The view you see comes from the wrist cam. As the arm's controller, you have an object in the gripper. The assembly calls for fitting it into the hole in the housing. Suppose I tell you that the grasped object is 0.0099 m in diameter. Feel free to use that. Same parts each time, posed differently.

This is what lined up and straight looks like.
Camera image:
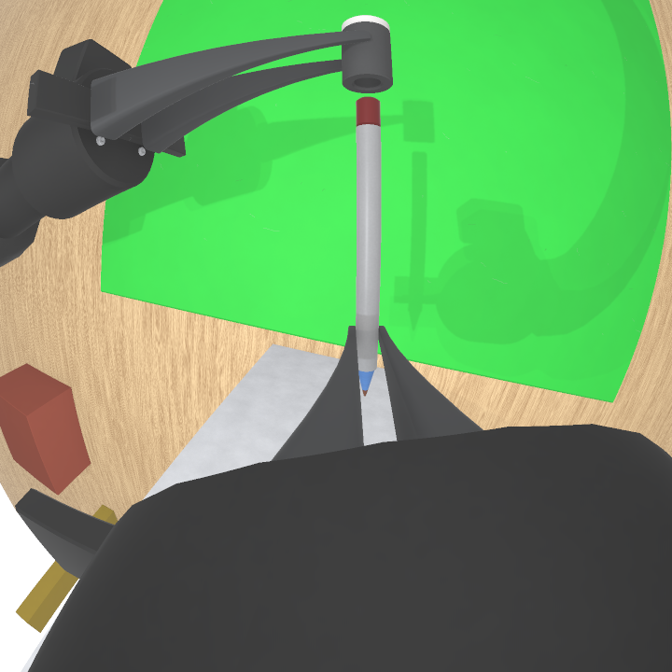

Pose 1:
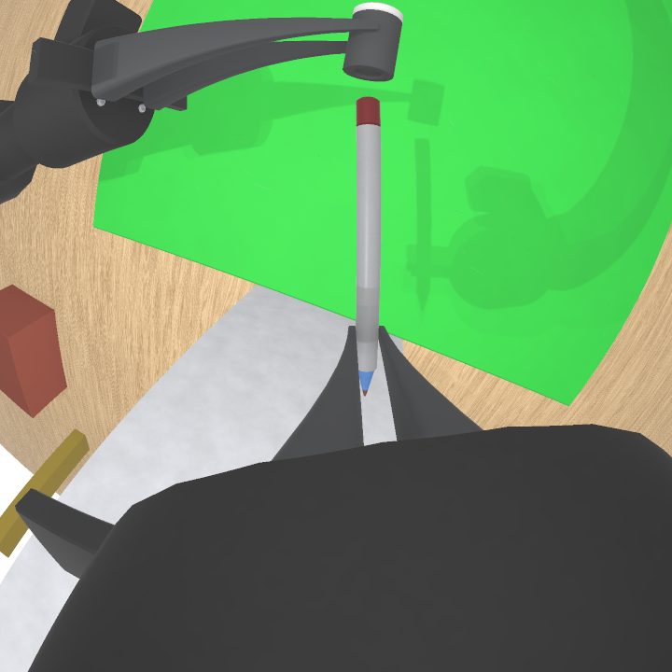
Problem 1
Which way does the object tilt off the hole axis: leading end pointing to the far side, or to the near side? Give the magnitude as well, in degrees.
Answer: 9.5° to the far side
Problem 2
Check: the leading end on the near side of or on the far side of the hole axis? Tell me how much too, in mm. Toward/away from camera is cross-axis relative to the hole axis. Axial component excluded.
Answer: 1 mm to the far side

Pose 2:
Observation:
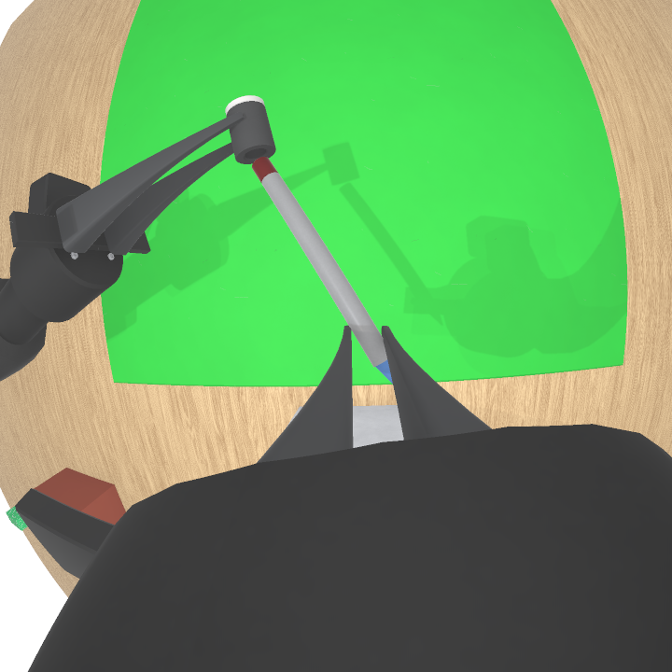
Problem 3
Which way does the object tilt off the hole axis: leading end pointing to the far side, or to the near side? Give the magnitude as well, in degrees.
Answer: 13.8° to the far side
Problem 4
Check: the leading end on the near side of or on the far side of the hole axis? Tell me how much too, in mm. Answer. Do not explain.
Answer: 5 mm to the far side

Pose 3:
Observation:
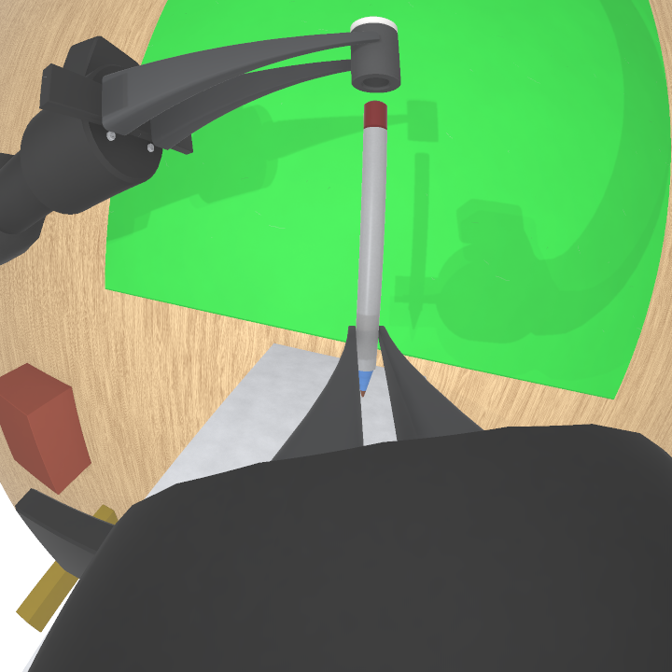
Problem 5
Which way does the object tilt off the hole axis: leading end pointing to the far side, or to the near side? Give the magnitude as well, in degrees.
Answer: 2.8° to the far side
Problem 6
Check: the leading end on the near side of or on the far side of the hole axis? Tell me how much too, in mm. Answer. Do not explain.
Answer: 2 mm to the far side

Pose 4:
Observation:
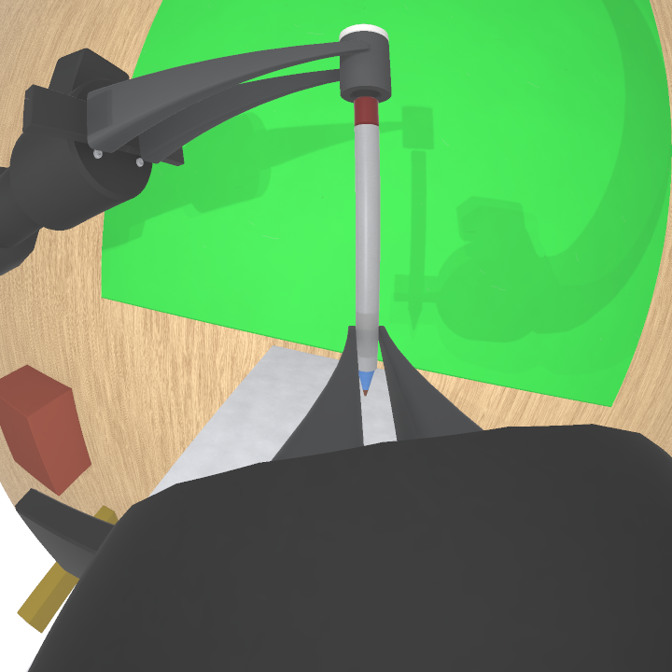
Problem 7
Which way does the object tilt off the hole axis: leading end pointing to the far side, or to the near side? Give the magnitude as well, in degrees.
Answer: 0.3° to the near side
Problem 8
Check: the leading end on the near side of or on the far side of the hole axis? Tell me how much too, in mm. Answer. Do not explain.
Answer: 0 mm

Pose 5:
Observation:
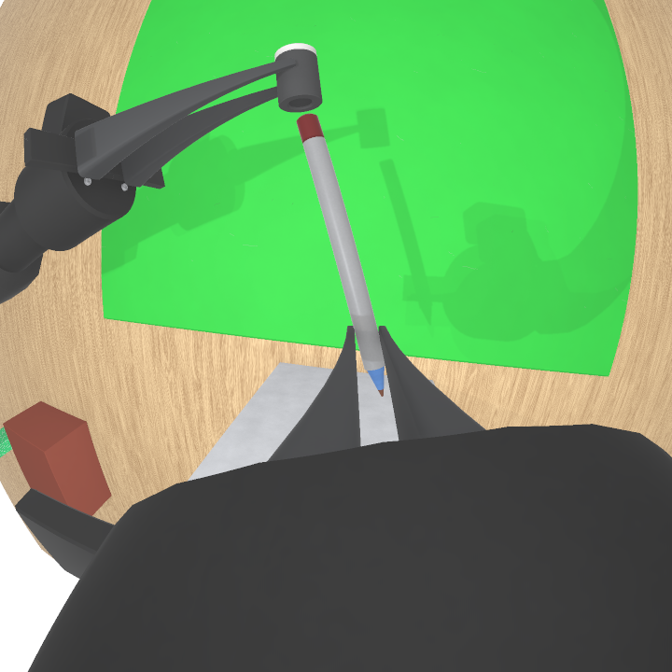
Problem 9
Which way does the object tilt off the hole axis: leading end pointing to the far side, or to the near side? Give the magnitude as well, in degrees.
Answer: 5.0° to the far side
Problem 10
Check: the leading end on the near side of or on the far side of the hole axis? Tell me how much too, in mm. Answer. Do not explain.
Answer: 9 mm to the near side
